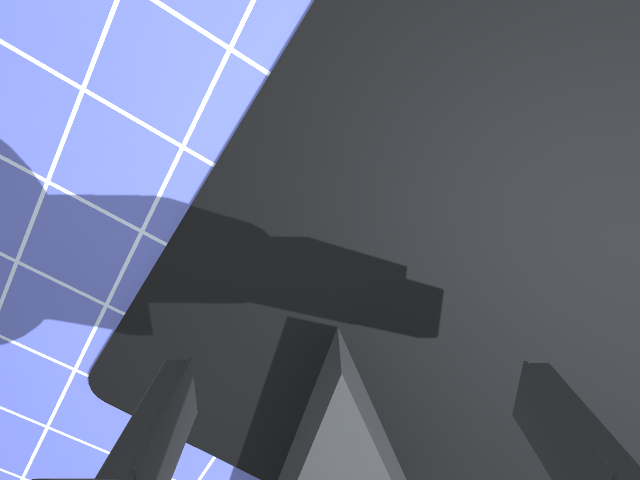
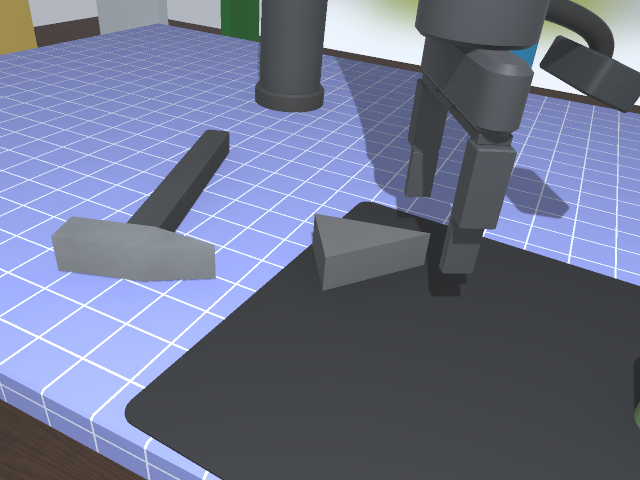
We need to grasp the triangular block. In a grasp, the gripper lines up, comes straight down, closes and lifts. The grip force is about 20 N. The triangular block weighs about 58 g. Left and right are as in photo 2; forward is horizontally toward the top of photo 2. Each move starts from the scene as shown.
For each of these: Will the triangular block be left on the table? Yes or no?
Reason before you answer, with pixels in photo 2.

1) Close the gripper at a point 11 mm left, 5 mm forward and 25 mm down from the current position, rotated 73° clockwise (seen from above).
Open fingertips: (352, 263) and (465, 244)
Their height above the table: 9 mm
Way in: a finger hits the triangular block at (360, 249).
Answer: Yes

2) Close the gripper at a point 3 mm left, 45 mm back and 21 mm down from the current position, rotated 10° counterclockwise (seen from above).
Open fingertips: (407, 251) and (471, 341)
Their height above the table: 12 mm
Way in: a finger hits the triangular block at (397, 234).
Answer: Yes

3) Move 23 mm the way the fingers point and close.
Open fingertips: (413, 222) and (446, 296)
Their height above the table: 11 mm
Way in: clear.
The fingers overlap it by 17 mm from their tips.
Width at the pads: 6 mm
Once gripped, the pads press on it about 20° from head-on.
Weight: about 58 g
Center of mass: (355, 250), 48 mm horizontally from the middle of where it's gripped
The pads can hold that.
Answer: No

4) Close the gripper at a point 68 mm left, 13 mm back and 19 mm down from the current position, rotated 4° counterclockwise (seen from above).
Open fingertips: (324, 220) and (349, 297)
Their height above the table: 15 mm
Way in: clear.
The fingers overlap it by 12 mm from their tips.
Width at the pads: 56 mm
Once gripped, the pads press on it about 10° from head-on.
Weight: about 58 g
Center of mass: (355, 250), 16 mm horizontally from the middle of where it's gripped
The pads can hold that.
Answer: No

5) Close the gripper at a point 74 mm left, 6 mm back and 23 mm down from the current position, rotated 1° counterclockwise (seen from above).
Open fingertips: (320, 220) and (335, 295)
Their height above the table: 11 mm
Way in: clear.
The fingers overlap it by 17 mm from their tips.
Width at the pads: 58 mm
Once gripped, the pads press on it head-on.
Weight: about 58 g
Center of mass: (355, 250), 22 mm horizontally from the middle of where it's gripped
The pads can hold that.
Answer: No

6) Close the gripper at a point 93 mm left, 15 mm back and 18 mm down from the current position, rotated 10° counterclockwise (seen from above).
Open fingertips: (285, 219) and (317, 295)
Their height above the table: 16 mm
Way in: clear.
Between the pads: nothing. They close 1 mm to the side of it.
Answer: Yes
